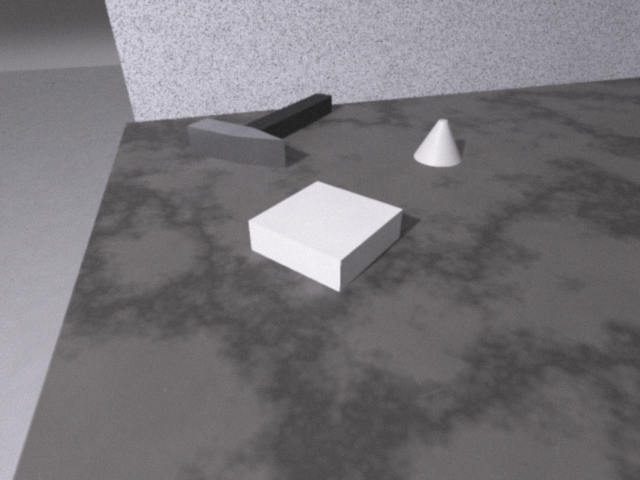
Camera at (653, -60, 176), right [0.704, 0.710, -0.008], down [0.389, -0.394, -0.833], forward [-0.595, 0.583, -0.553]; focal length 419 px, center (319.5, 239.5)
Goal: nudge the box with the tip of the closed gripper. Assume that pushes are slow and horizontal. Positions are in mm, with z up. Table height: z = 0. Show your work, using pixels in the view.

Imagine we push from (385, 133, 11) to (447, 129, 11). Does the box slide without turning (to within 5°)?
Center of mass: (327, 229)
Path: (262, 190) to (306, 218)
Looking along the push, its line passes 1 mm left of the center of mass.
That leaves almost no lever to turn it.
Answer: Yes
